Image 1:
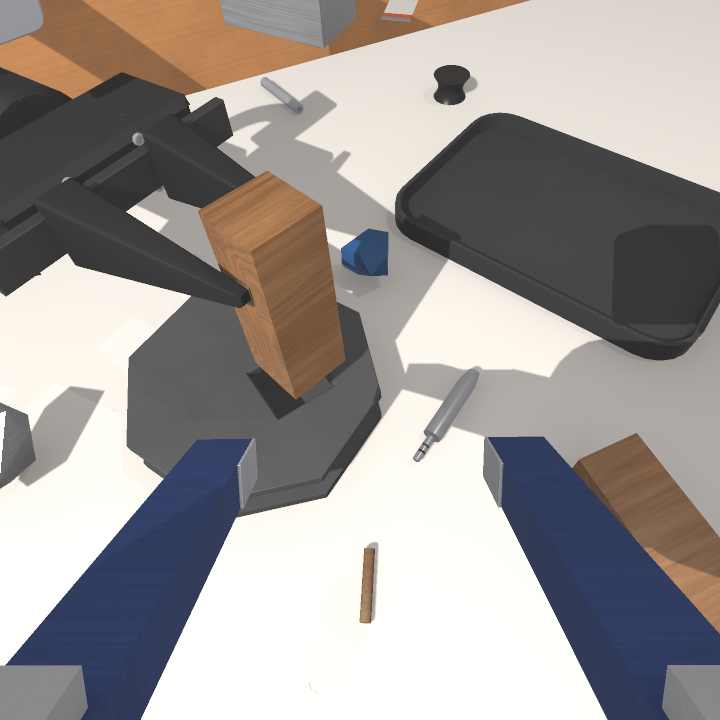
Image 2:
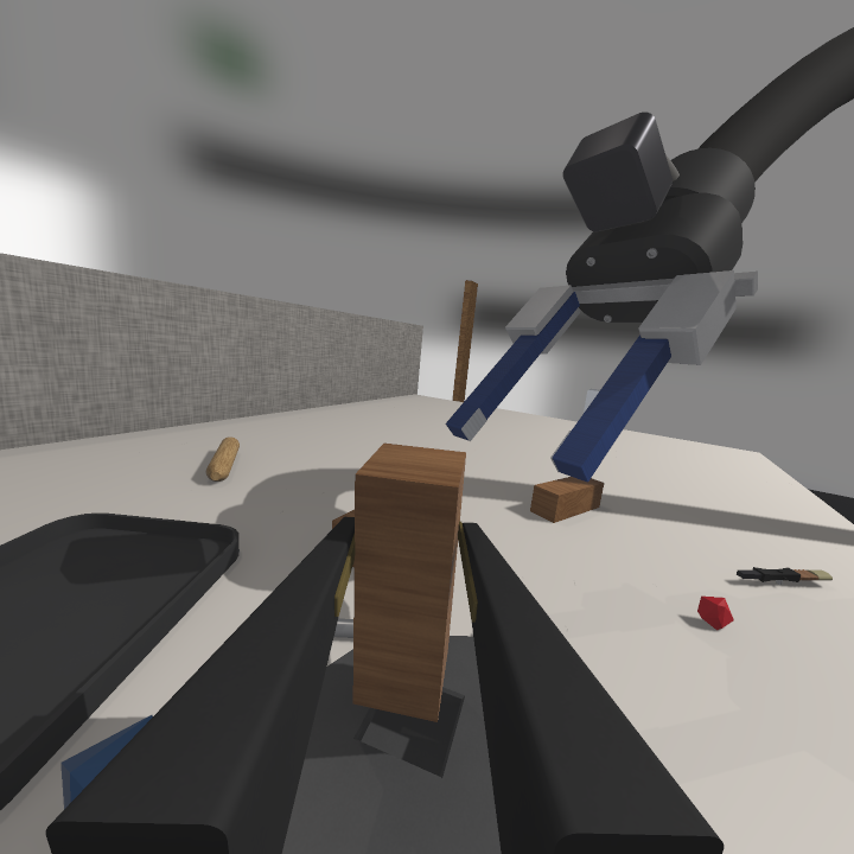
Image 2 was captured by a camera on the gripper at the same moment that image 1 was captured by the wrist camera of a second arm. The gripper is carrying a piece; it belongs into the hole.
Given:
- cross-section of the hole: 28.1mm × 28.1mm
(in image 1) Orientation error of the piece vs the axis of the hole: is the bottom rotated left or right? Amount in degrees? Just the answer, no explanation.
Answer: 1° right
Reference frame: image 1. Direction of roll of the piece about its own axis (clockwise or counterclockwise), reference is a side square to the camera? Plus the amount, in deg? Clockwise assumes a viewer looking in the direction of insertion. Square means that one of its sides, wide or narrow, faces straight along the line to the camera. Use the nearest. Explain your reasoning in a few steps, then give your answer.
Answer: Across its bottom, its midline runs from (275, 380) to (324, 342)
Square to the camera, that would run from (268, 369) to (331, 352)
So it's rolled about 28° counterclockwise
=> 28° counterclockwise
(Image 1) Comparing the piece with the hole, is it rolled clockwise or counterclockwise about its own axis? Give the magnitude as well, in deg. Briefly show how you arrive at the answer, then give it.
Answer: Across its bottom, its midline runs from (275, 380) to (324, 342)
Matched to the hole, that would run from (272, 377) to (327, 345)
So it's rolled about 9° counterclockwise
=> 9° counterclockwise
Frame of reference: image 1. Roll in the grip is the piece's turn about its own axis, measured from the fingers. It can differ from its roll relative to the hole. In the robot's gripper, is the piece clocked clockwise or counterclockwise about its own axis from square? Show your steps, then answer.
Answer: Across its bottom, its midline runs from (275, 380) to (324, 342)
Square in the fingers, that would run from (279, 383) to (320, 339)
So it's rolled about 11° clockwise
=> Clockwise
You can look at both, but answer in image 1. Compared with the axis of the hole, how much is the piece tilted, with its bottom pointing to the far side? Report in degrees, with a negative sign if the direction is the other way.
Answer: -4
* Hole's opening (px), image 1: (290, 378)
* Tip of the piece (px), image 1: (300, 361)
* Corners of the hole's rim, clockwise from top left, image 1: (247, 372), (300, 341), (334, 384), (278, 417)
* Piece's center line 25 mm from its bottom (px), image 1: (290, 323)
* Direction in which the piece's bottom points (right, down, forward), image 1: [0.07, 0.59, 0.80]
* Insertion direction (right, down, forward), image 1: [0.04, 0.54, 0.84]
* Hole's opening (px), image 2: (413, 715)
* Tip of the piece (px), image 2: (404, 674)
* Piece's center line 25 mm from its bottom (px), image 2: (407, 615)
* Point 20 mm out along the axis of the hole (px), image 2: (418, 667)
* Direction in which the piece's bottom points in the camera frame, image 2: [-0.06, 0.96, 0.27]
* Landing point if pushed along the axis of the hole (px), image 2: (401, 703)
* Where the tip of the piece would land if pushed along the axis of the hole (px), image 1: (303, 376)
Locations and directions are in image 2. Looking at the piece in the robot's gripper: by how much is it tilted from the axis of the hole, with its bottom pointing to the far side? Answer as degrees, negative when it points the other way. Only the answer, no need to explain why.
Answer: 4
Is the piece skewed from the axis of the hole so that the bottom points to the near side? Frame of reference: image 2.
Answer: No
